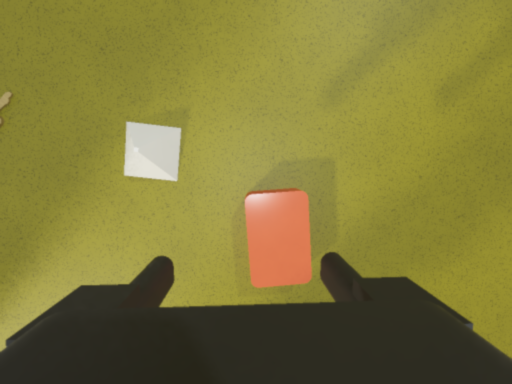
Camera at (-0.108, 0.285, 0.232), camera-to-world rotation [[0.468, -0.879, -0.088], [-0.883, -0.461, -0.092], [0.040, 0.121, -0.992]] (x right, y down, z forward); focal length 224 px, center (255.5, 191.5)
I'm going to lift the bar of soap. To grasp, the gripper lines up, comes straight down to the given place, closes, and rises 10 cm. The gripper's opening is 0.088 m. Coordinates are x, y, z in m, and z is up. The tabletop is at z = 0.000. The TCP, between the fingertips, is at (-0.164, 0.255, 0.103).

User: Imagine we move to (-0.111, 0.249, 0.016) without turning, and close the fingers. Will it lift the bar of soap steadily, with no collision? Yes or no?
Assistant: No

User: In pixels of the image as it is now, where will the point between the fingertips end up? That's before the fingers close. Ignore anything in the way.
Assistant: (278, 184)

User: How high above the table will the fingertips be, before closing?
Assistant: 0.016 m
